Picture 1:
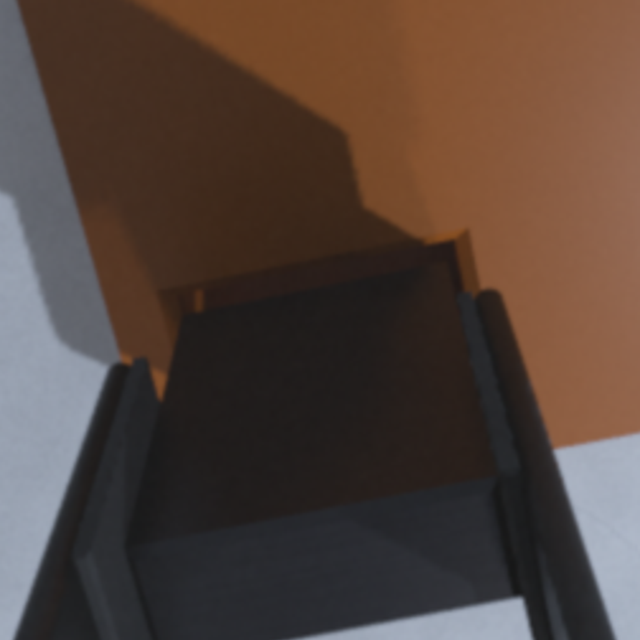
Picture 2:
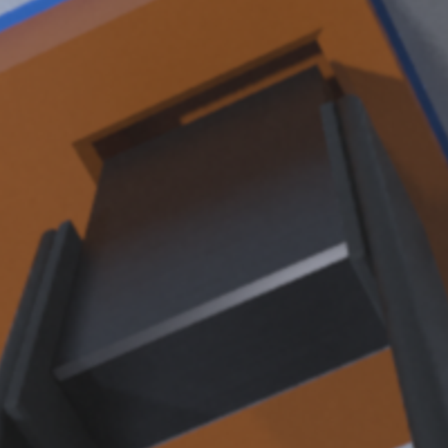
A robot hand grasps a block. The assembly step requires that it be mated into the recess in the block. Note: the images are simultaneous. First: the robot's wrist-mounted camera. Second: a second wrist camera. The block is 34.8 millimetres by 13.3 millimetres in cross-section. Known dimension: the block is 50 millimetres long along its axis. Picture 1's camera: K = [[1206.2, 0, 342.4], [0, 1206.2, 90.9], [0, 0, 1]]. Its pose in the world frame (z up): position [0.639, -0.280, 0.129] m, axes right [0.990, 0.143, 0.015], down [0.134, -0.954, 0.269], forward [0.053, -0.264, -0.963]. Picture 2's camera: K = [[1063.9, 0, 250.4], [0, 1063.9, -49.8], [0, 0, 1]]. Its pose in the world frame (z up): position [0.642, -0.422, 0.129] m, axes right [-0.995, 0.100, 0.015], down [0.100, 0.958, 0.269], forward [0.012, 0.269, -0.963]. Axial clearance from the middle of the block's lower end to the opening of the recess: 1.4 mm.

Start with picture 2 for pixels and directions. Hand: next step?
It's lined up and straight, so push it straight in.
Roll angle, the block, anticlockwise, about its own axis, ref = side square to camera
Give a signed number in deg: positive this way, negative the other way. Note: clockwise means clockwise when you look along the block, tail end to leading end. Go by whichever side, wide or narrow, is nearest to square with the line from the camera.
27
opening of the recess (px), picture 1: (327, 328)
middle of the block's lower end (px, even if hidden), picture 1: (324, 330)
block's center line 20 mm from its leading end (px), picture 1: (324, 410)
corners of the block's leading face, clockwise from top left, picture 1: (191, 316), (439, 266), (456, 344), (212, 393)
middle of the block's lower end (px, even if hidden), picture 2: (229, 147)
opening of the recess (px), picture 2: (226, 141)
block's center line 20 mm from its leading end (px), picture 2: (228, 216)
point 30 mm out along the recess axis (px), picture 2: (224, 250)
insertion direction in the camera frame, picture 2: [-0.02, -0.27, 0.96]
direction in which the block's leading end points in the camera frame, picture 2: [-0.02, -0.27, 0.96]
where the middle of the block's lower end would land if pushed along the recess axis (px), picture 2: (229, 143)
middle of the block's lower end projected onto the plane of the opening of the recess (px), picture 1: (324, 325)
